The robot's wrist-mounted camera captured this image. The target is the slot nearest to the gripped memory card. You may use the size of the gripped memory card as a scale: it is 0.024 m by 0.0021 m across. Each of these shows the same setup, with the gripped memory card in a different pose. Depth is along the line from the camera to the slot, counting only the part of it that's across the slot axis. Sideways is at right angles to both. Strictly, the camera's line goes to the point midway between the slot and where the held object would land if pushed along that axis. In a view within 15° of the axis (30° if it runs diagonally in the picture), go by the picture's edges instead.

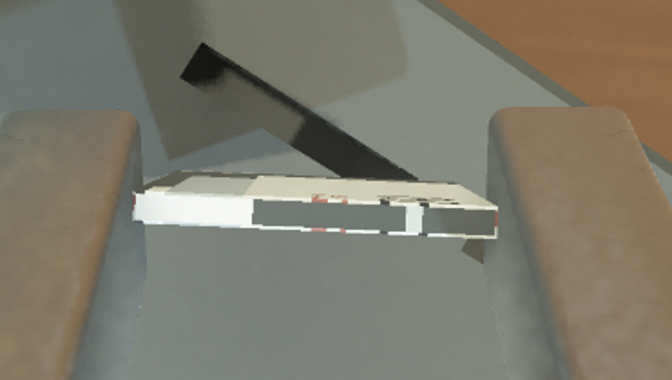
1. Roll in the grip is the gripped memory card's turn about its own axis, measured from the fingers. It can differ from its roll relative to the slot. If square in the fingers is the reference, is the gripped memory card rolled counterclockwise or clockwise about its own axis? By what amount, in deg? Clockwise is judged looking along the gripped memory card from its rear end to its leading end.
Clockwise, 3°
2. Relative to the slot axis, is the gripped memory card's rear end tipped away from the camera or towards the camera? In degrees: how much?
Towards, 24°
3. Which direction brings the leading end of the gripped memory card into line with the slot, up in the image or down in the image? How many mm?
Up, 3.8 mm
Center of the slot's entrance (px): (303, 129)
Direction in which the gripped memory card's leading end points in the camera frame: [-0.01, 0.09, 1.00]

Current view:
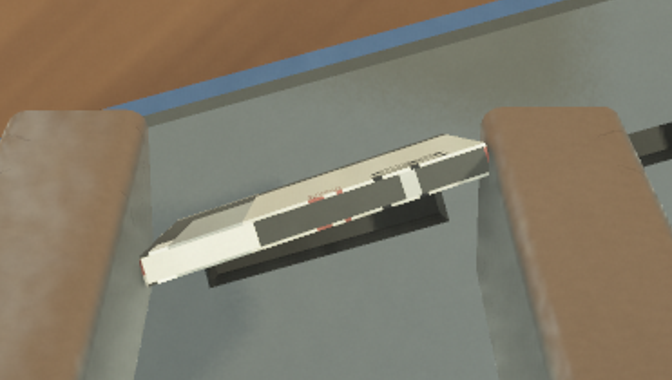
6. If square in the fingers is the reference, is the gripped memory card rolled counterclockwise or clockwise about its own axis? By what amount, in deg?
Counterclockwise, 18°
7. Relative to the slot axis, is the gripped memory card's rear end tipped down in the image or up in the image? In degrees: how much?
0°
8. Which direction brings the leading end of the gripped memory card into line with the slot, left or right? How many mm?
Right, 1.1 mm
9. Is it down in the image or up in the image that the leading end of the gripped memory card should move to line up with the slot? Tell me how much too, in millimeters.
Down, 6.4 mm
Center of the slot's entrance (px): (325, 237)
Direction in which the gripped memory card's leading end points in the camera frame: [-0.01, 0.09, 1.00]

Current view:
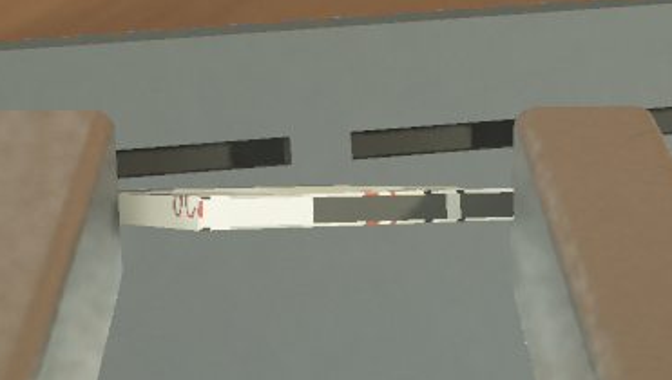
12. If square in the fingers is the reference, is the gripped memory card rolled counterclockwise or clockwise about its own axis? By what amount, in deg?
0°
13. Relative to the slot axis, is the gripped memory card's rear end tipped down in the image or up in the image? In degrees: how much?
Up, 2°
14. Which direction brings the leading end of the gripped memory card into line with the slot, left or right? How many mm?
Right, 0.9 mm
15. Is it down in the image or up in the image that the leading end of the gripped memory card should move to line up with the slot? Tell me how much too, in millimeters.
Up, 2.1 mm
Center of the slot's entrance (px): (193, 158)
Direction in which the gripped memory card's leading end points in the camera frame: [-0.44, 0.12, 0.89]

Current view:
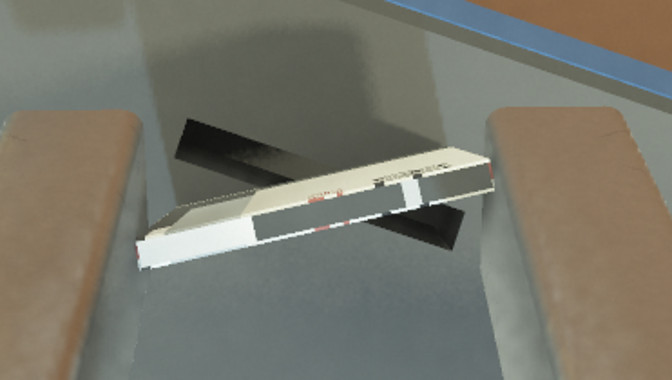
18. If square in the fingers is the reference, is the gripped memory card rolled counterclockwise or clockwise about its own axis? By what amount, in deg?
Counterclockwise, 12°
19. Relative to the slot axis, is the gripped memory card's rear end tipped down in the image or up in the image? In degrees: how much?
Up, 5°
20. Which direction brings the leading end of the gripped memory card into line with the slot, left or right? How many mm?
Right, 0.5 mm
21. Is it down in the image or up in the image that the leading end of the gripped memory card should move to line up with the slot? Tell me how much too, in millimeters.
Up, 0.2 mm
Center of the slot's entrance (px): (320, 184)
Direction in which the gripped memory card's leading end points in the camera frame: [-0.01, 0.09, 1.00]

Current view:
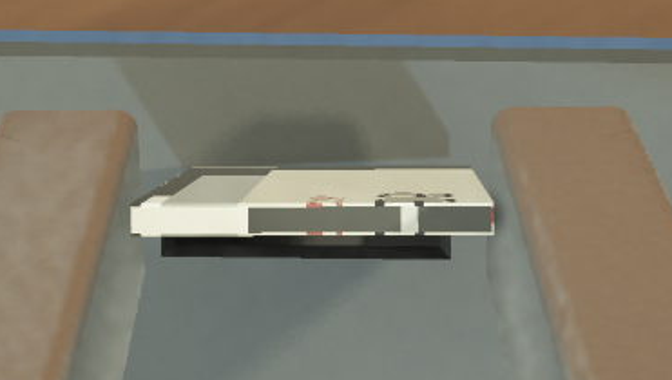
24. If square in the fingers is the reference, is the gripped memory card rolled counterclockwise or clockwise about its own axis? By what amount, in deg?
0°
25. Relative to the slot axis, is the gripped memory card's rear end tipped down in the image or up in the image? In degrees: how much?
Down, 2°
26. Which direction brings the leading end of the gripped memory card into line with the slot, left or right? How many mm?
Left, 2.1 mm
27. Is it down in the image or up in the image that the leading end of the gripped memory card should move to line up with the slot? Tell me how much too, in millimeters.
Down, 5.3 mm
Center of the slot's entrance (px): (306, 237)
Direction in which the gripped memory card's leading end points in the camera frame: [0.05, 0.05, 1.00]

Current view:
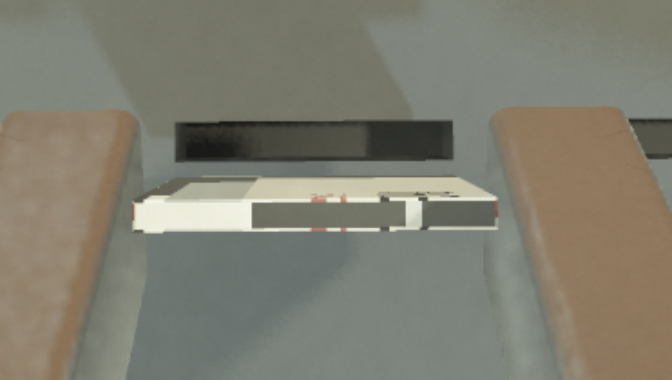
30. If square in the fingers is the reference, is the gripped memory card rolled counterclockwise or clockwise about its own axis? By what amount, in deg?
0°
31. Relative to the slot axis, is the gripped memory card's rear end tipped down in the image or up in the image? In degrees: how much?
0°
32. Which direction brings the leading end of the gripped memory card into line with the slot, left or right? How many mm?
Left, 0.1 mm
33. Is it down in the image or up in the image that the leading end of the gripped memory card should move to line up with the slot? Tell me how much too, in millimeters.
Up, 3.9 mm
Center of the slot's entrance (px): (313, 141)
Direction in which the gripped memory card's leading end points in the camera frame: [-0.01, 0.09, 1.00]

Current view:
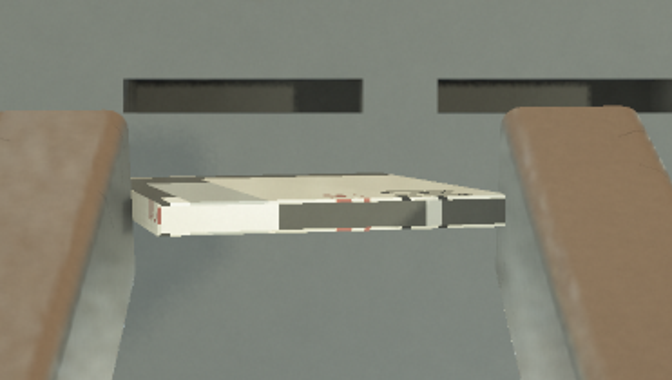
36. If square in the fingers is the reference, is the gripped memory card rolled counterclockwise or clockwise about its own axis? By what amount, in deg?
0°
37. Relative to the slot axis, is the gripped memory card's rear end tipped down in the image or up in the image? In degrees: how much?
0°
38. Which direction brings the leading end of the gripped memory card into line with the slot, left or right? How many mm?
Left, 1.7 mm
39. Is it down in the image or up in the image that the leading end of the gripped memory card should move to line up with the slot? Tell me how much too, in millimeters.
Up, 8.1 mm
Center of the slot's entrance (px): (243, 95)
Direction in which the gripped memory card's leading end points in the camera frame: [-0.24, 0.08, 0.97]

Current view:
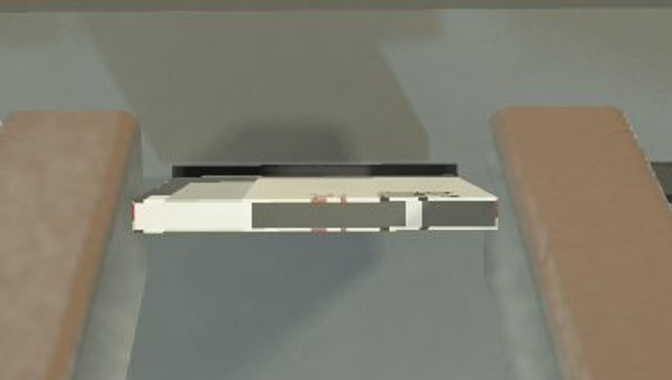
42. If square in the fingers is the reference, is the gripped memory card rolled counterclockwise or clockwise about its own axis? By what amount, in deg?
0°
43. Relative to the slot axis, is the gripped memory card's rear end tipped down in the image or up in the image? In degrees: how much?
0°
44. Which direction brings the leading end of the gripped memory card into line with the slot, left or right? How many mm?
0.0 mm
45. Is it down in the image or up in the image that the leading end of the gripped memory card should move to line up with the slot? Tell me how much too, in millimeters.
0.0 mm
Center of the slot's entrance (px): (314, 185)
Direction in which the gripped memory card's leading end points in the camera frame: [-0.01, 0.09, 1.00]
